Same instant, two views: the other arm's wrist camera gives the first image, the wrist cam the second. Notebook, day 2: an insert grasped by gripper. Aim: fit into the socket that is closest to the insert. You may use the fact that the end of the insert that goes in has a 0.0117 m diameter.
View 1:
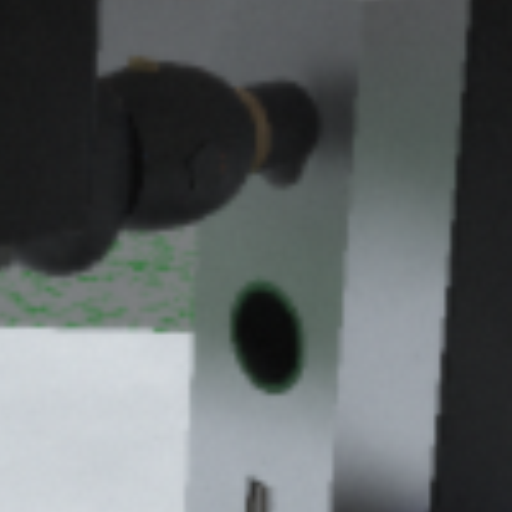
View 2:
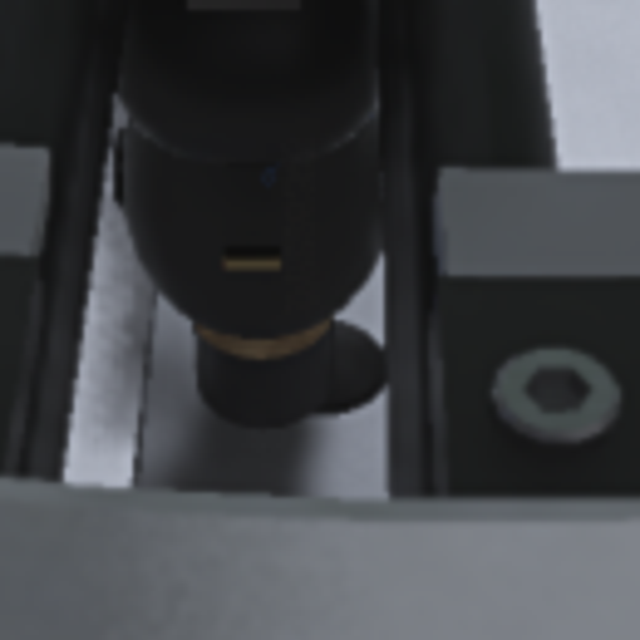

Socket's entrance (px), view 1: (278, 145)
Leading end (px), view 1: (289, 122)
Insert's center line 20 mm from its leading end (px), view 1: (180, 142)
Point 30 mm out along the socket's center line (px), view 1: (101, 172)
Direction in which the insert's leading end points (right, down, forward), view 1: [0.76, -0.14, 0.63]
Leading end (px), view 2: (265, 381)
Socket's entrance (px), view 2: (321, 365)
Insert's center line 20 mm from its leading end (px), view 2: (259, 222)
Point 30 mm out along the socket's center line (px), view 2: (353, 121)
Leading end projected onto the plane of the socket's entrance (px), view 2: (262, 400)
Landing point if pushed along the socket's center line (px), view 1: (304, 120)
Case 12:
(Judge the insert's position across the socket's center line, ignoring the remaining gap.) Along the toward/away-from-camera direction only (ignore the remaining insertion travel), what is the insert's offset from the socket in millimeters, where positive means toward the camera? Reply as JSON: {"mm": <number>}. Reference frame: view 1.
{"mm": 6}
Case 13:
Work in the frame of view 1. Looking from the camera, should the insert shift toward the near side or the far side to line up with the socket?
Far side
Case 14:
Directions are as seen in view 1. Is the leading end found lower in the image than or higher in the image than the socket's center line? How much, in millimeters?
3 mm higher
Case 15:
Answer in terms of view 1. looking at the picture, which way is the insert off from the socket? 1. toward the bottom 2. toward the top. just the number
2
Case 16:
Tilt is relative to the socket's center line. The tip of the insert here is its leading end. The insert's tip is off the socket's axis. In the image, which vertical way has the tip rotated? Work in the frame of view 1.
Up
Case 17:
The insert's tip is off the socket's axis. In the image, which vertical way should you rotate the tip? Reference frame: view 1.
Down
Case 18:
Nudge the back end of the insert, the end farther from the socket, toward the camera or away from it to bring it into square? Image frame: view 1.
Away from it
